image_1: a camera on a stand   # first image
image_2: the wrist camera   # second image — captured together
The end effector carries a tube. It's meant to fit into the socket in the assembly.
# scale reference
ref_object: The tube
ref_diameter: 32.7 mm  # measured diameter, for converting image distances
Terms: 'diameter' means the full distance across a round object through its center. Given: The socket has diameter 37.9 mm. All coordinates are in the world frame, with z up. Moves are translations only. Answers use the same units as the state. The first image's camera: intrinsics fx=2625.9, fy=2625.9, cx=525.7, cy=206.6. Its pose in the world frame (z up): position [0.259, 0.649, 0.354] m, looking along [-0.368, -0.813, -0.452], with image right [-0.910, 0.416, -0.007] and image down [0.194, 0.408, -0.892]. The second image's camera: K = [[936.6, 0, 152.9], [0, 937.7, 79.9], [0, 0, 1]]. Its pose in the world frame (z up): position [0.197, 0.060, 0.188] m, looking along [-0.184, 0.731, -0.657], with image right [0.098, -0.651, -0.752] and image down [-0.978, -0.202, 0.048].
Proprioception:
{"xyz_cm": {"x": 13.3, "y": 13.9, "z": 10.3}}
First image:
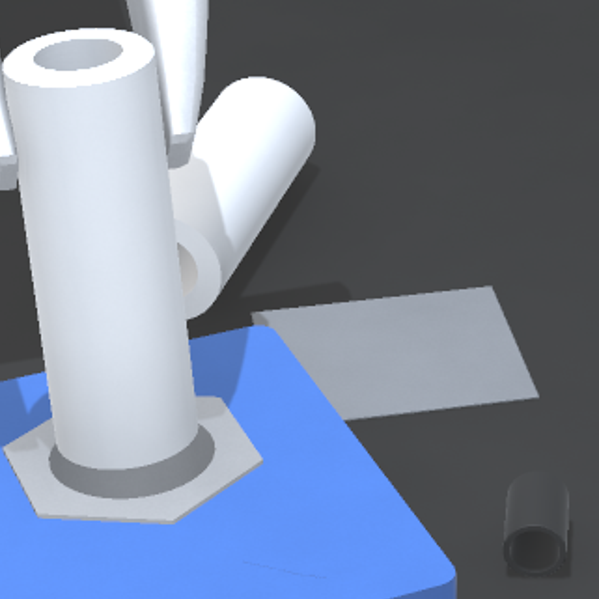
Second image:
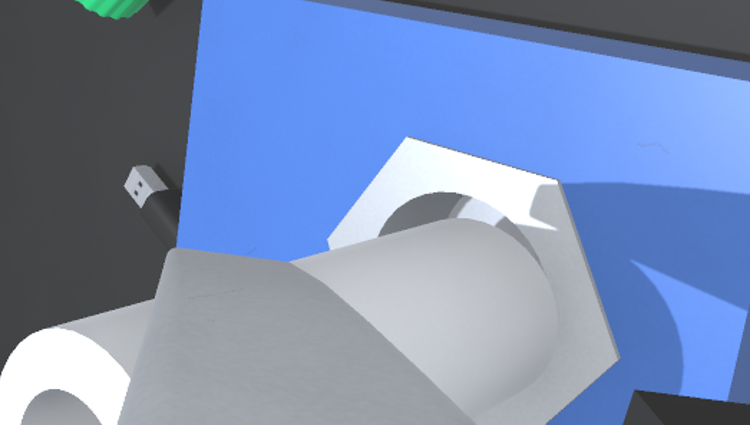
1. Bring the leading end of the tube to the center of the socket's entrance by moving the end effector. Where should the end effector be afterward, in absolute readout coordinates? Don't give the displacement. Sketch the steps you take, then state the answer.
Now at {"x": 13.3, "y": 13.9, "z": 10.3}
Move by {"x": 0.1, "y": 0.5, "z": -0.3}
x: 13.3 + 0.1 = 13.4
y: 13.9 + 0.5 = 14.4
z: 10.3 - 0.3 = 10.0
So: {"x": 13.4, "y": 14.4, "z": 10.0}
